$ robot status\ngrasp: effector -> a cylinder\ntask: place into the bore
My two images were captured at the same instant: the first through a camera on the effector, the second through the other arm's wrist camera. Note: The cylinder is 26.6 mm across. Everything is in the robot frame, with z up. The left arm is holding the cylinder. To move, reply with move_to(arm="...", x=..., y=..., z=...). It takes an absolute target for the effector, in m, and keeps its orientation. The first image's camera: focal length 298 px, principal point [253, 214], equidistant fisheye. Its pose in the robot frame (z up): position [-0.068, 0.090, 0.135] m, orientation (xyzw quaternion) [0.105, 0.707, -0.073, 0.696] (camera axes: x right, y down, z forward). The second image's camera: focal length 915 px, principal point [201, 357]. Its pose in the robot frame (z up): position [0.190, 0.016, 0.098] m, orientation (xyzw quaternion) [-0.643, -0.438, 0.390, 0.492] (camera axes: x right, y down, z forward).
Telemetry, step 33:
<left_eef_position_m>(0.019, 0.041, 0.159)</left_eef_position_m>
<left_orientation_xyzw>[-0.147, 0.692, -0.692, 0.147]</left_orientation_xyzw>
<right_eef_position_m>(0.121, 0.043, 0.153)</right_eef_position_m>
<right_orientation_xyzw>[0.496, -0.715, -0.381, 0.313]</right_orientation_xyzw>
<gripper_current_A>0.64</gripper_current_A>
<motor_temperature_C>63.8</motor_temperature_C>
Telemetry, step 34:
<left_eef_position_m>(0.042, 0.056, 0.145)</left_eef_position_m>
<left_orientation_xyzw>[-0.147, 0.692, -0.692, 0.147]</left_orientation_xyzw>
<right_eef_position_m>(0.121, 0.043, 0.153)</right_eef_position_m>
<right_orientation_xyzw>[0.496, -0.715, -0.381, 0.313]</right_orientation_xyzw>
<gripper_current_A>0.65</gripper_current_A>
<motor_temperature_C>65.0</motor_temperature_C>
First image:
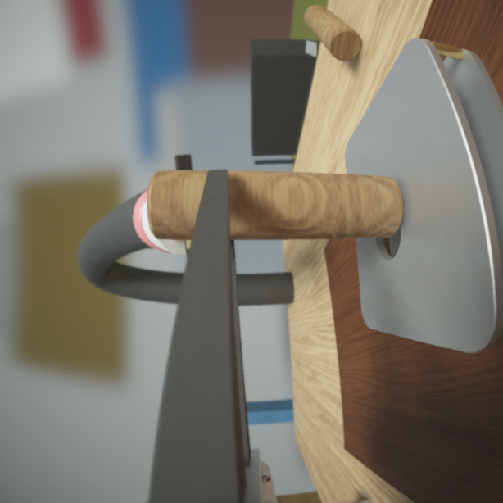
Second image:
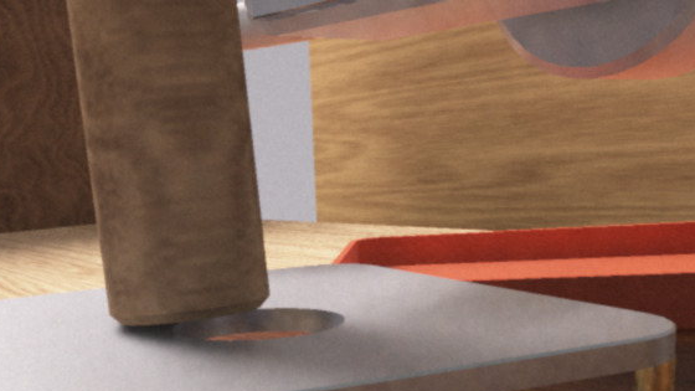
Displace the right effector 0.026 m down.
move_to(arm="right", x=0.121, y=0.043, z=0.127)
